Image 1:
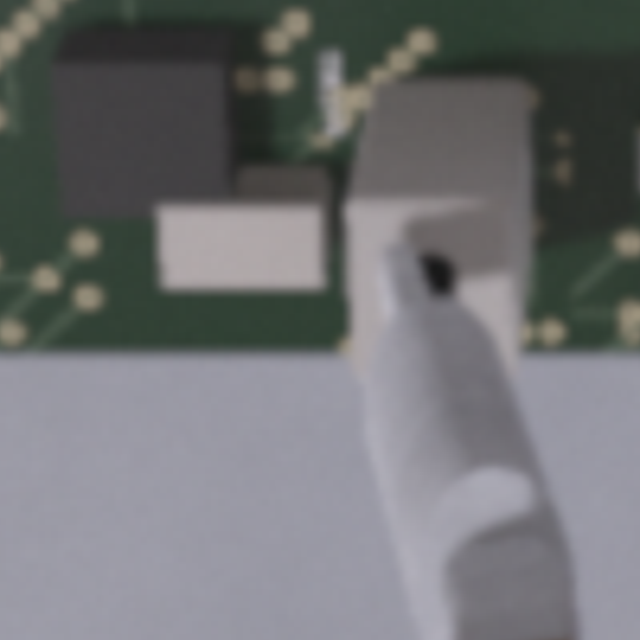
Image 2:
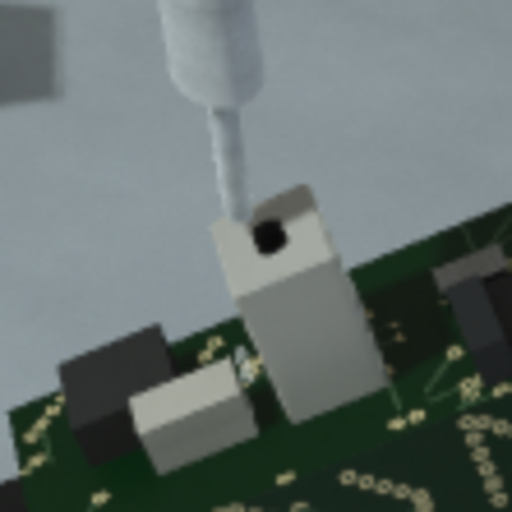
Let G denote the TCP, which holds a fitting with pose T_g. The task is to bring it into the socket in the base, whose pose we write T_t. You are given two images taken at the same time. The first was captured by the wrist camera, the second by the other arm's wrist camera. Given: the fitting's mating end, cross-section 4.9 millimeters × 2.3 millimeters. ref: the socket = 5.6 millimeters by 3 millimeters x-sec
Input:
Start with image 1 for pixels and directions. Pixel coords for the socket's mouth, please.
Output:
(432, 294)
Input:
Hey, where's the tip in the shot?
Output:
(397, 276)
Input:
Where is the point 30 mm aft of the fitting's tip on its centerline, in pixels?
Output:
(485, 558)
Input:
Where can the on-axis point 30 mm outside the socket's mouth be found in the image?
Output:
(387, 585)
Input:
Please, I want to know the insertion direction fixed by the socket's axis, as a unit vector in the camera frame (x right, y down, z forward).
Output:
[0.00, -0.35, 0.94]
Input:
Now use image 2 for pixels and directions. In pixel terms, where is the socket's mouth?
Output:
(269, 236)
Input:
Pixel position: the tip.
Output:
(237, 210)
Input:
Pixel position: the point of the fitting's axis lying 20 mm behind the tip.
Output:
(210, 20)
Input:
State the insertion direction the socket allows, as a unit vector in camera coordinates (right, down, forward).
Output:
[0.36, 0.71, 0.61]
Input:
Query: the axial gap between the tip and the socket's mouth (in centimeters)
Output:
0.23 cm
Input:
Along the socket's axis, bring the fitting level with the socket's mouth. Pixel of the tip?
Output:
(246, 229)
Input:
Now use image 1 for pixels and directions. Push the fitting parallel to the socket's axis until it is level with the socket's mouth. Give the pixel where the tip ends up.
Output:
(400, 257)
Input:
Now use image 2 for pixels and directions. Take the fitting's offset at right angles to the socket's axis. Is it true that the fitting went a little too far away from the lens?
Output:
Yes
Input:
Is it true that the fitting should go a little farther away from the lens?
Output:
No
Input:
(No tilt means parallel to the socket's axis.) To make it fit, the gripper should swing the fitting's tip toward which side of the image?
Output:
Right
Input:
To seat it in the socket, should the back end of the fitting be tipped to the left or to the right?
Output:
left
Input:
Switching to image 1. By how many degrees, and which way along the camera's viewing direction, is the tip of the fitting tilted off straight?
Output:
2.7° away from the camera
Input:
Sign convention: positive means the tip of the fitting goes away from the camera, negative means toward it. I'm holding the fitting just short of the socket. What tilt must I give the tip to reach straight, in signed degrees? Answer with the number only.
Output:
-2.7
